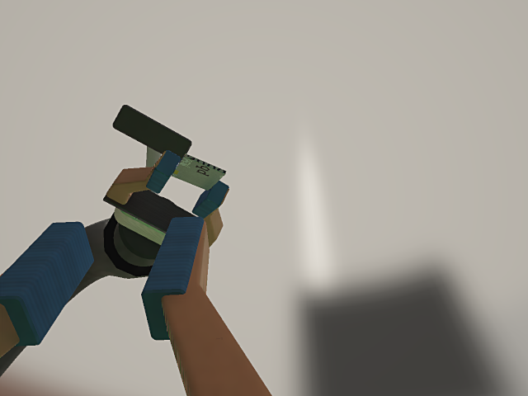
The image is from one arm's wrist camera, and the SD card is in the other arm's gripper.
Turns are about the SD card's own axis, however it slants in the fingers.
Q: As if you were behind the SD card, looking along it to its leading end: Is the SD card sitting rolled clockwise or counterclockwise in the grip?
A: clockwise
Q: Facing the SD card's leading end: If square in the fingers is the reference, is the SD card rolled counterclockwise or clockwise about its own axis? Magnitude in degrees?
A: counterclockwise, 9°
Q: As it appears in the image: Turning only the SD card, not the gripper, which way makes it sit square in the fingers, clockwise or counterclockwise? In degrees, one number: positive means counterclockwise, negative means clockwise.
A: -9
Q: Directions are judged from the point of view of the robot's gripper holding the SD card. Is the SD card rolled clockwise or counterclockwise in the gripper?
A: clockwise
